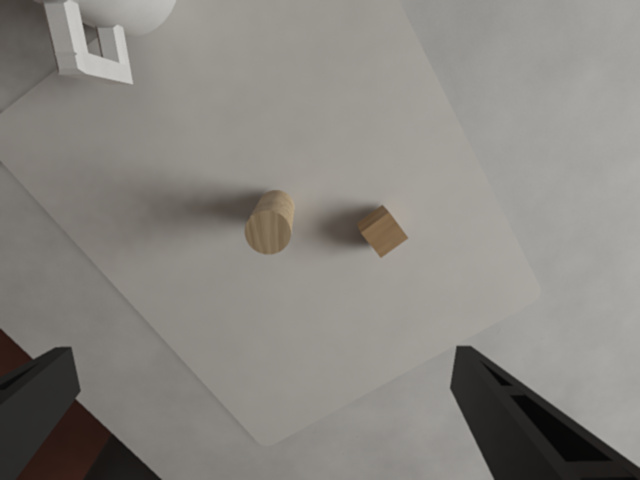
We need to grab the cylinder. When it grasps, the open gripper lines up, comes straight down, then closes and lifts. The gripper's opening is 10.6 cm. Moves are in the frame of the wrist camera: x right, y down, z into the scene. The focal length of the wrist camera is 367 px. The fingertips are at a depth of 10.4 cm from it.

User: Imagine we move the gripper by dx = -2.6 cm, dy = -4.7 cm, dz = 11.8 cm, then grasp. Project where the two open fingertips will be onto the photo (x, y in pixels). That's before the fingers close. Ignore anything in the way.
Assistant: [163, 221] and [340, 223]

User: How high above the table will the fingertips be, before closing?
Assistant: 3.0 cm

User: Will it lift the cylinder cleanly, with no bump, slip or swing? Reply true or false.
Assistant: true
